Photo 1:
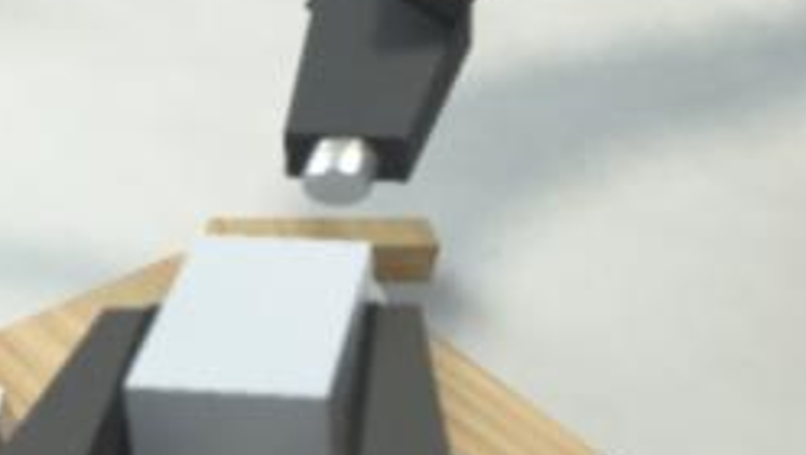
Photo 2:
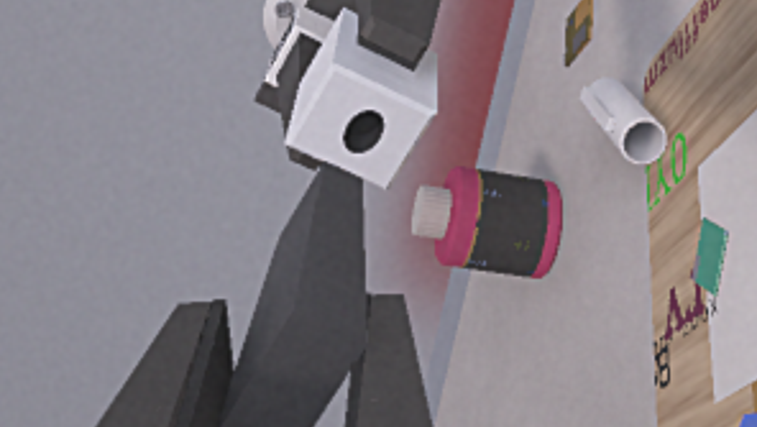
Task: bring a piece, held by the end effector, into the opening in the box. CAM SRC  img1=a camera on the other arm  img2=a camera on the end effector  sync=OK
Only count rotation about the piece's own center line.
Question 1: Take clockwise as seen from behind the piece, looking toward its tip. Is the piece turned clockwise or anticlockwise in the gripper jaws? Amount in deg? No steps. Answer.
Clockwise, 31°

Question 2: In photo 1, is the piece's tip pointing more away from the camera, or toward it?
Toward

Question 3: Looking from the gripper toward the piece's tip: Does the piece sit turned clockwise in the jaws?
Yes

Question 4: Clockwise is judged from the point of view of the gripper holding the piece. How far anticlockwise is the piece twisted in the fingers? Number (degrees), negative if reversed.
-31
